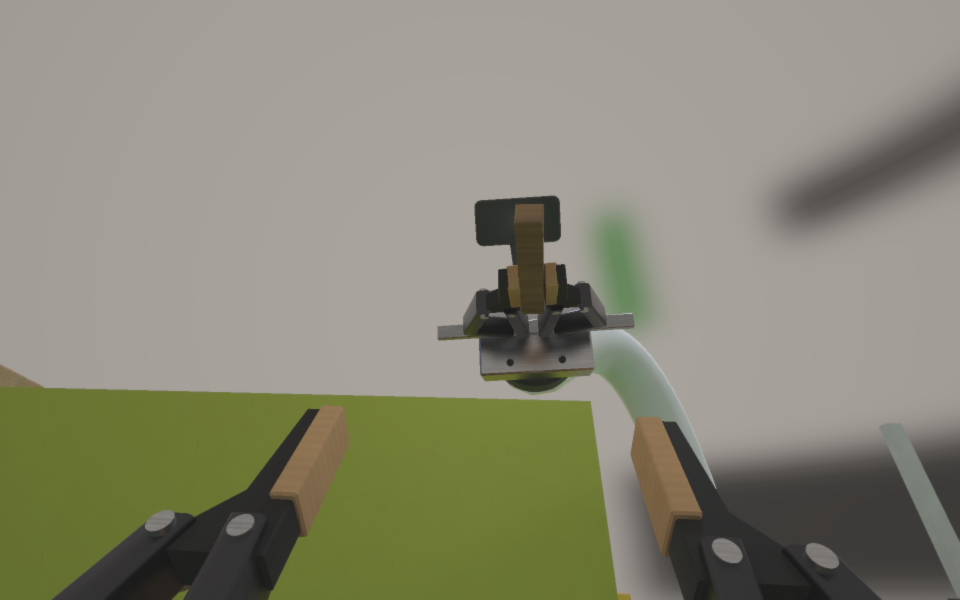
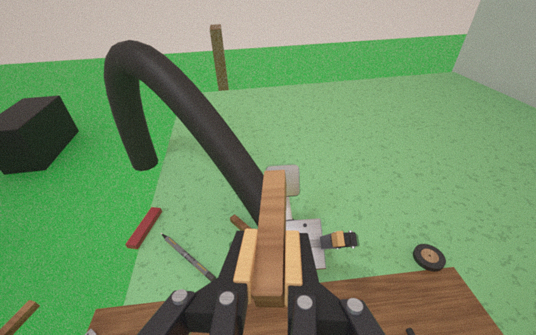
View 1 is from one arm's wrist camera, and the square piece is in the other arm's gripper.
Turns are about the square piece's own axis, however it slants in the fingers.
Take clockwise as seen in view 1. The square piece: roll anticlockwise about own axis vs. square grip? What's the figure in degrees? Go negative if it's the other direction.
-6
